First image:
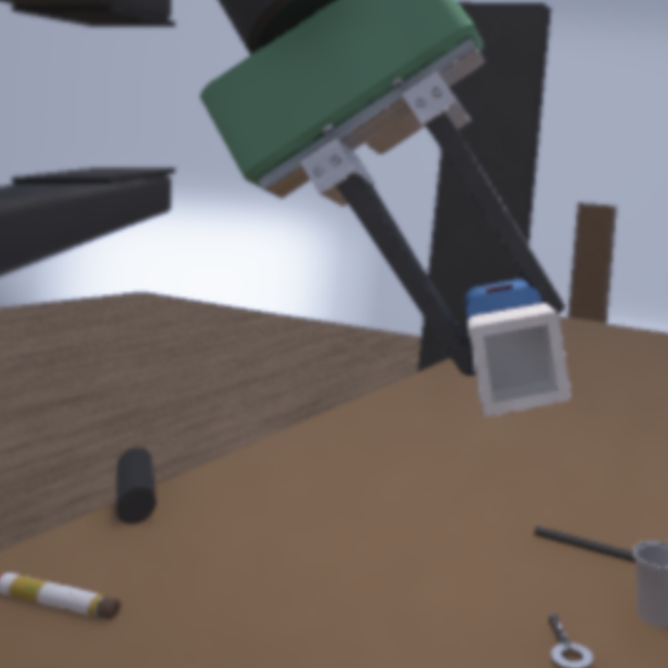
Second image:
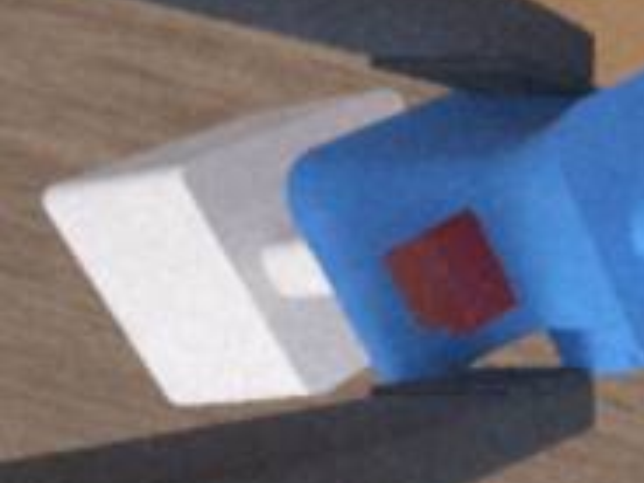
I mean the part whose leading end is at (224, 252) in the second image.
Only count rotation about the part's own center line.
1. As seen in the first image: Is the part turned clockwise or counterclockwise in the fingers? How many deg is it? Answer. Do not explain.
26° clockwise

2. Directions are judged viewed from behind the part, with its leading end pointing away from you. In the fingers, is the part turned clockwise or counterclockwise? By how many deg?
26° counterclockwise

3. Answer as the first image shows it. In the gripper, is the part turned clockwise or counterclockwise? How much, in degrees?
26° clockwise

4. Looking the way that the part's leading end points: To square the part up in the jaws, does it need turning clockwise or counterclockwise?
Clockwise
